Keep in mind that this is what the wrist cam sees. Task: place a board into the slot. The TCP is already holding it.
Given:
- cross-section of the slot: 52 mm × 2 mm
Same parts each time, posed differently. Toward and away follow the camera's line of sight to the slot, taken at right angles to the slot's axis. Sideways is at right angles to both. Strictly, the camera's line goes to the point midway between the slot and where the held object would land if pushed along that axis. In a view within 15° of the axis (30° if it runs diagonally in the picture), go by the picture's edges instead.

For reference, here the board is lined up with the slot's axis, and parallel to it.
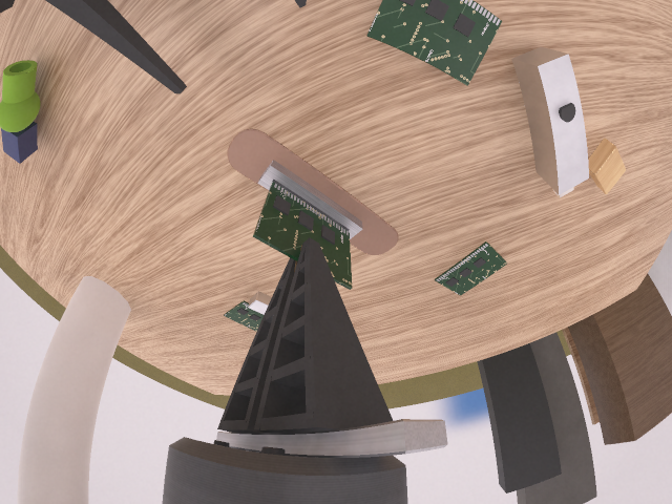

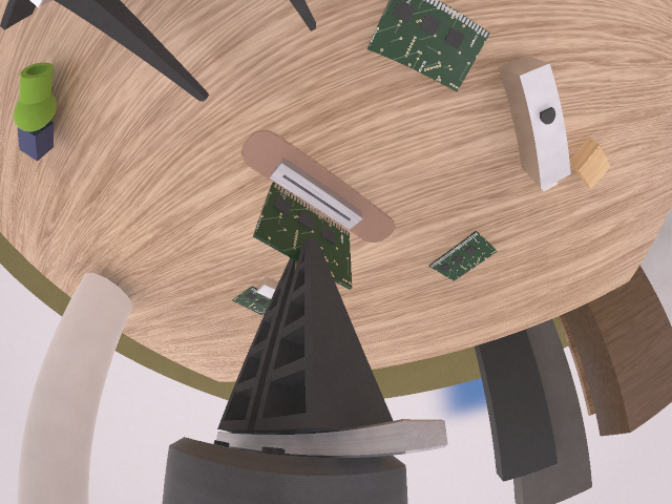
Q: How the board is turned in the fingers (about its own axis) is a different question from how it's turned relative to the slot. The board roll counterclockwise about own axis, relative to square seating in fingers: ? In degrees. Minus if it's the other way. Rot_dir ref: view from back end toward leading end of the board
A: 0
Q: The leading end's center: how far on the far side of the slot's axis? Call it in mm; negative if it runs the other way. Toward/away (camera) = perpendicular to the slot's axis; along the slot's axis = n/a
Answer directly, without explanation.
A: -7.2
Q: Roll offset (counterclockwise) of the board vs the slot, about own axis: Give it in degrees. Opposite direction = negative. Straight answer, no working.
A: 0
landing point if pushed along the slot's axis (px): (314, 188)
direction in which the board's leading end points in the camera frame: [0.00, -0.71, 0.70]

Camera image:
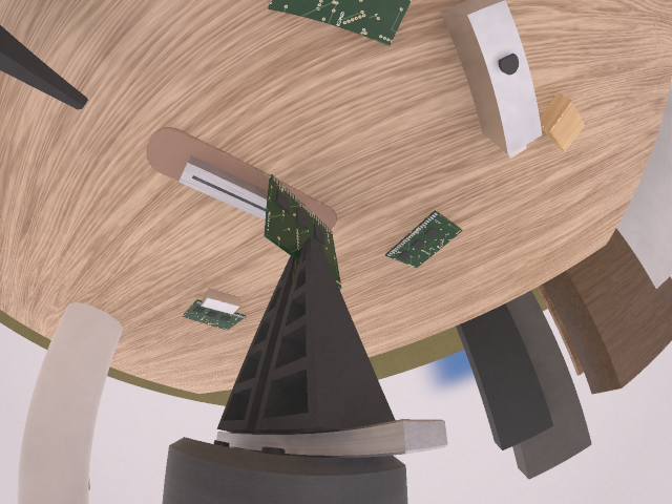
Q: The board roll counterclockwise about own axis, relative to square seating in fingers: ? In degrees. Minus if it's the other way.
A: -16
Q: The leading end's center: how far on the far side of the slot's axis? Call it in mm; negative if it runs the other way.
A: +4.2
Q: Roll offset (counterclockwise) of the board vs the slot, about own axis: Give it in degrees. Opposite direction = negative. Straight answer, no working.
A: -15
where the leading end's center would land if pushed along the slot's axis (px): (303, 204)
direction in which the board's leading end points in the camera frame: [-0.13, -0.77, 0.63]

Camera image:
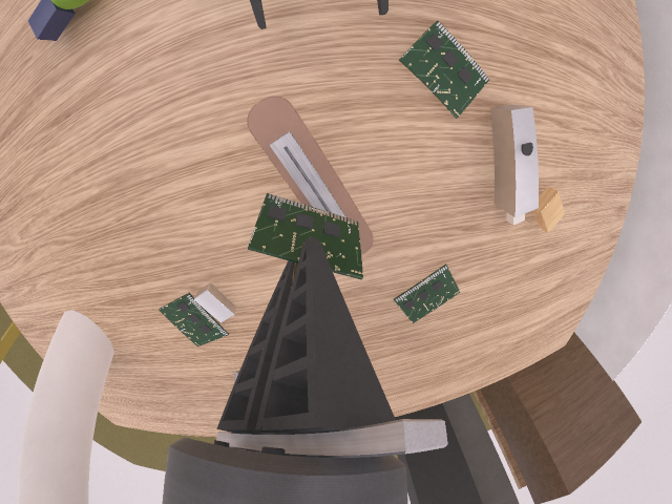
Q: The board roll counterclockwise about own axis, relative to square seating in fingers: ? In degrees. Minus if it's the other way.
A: +19
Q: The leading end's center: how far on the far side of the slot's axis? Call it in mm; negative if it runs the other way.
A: +9.3
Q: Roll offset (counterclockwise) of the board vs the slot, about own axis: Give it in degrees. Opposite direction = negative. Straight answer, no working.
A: +38
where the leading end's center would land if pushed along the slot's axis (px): (312, 200)
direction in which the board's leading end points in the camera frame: [0.00, -0.71, 0.70]

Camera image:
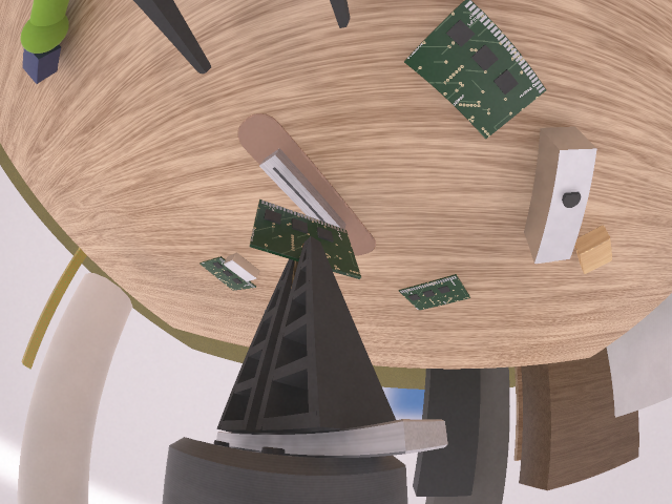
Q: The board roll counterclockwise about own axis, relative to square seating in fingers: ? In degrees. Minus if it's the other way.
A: +13
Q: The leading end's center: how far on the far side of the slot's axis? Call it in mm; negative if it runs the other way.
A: +0.7
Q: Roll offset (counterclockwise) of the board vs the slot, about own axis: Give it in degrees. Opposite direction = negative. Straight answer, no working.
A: +27
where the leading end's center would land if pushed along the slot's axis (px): (309, 203)
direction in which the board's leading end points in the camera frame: [-0.15, -0.61, 0.78]

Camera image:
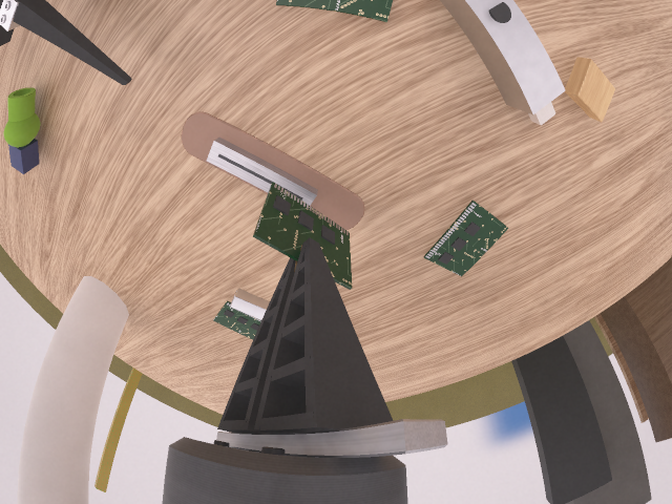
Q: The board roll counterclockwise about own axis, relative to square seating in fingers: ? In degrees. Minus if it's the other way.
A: 0
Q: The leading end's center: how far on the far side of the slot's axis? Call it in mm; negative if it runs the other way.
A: +3.7
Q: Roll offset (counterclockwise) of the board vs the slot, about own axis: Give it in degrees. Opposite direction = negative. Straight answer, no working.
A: -8
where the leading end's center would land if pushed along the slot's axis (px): (313, 204)
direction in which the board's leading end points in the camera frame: [0.00, -0.71, 0.70]

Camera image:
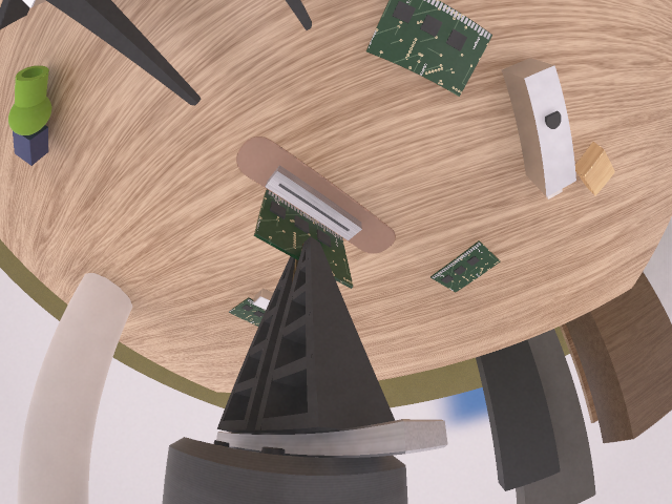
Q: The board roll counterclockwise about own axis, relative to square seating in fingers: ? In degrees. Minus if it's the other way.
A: 0
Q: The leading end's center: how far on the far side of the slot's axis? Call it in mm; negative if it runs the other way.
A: -2.9
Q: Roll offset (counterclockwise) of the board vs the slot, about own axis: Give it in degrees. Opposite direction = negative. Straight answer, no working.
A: 0
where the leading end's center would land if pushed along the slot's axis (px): (307, 203)
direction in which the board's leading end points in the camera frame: [-0.11, -0.62, 0.77]

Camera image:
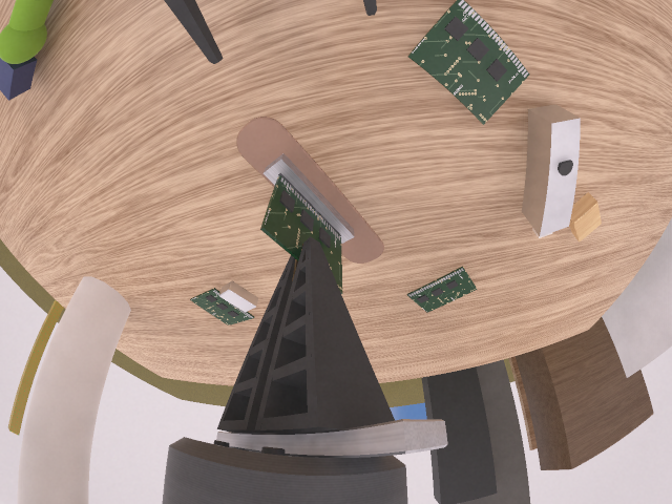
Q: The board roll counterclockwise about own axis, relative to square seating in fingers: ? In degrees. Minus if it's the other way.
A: -13
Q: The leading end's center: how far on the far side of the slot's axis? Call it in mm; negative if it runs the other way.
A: 0.0
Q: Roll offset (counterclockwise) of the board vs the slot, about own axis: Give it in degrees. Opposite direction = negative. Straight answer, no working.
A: 0
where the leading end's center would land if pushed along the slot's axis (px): (312, 207)
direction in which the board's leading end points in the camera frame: [0.00, -0.72, 0.70]
